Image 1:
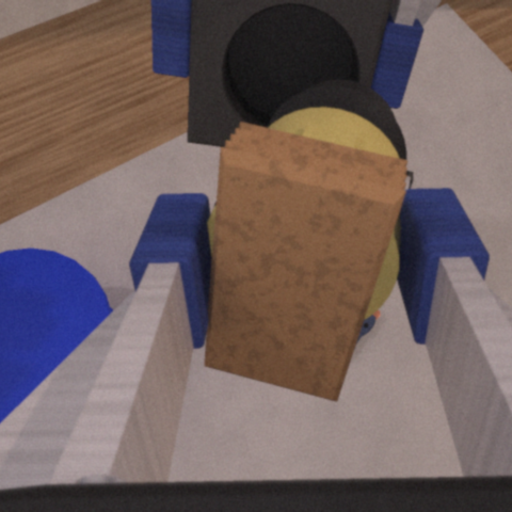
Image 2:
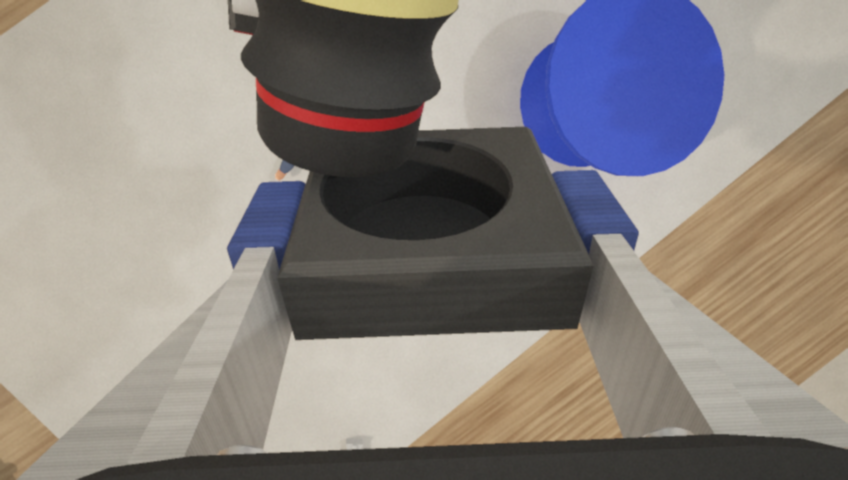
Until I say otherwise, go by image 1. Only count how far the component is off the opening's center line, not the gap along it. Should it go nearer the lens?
Yes
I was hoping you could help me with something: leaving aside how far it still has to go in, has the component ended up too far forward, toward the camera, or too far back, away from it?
back
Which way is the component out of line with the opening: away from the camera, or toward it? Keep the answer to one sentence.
It is out of line away from the camera.
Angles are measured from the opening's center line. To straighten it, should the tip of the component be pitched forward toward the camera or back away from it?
The tip should be pitched forward toward the camera.
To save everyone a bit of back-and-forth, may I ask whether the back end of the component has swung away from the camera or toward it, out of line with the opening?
Toward
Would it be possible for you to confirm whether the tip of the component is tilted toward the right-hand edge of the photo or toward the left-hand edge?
It is tilted toward the right-hand edge.
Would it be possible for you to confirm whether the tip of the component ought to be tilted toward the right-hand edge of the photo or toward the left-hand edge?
It ought to be tilted toward the left-hand edge.
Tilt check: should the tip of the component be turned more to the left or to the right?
left
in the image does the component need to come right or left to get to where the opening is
left
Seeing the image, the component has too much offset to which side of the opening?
The right
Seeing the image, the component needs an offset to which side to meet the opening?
The left
